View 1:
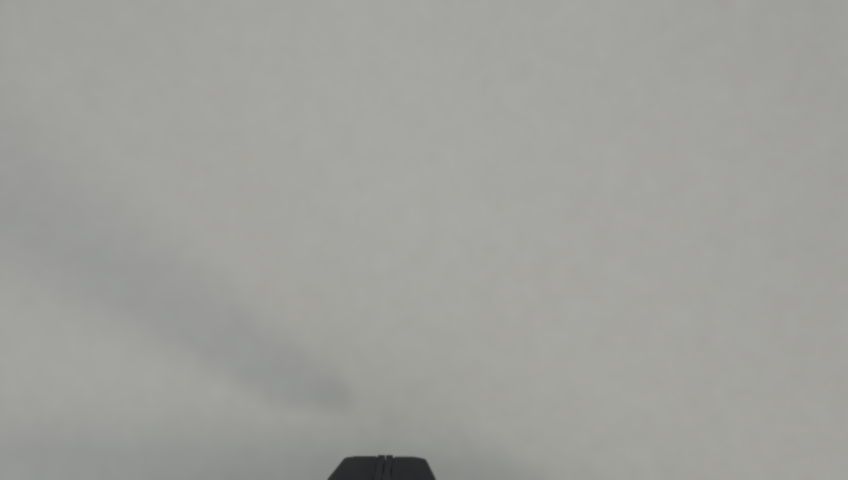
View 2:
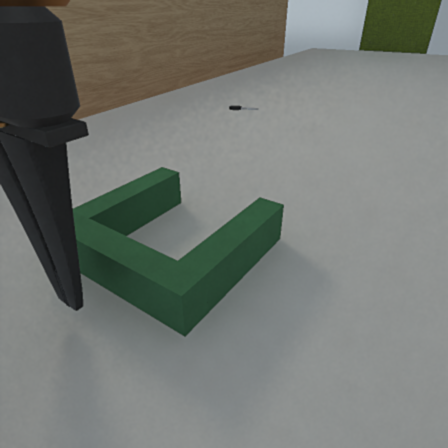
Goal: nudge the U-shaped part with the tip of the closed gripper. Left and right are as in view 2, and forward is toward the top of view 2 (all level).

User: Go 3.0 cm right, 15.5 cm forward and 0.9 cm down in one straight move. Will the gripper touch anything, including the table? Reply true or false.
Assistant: true
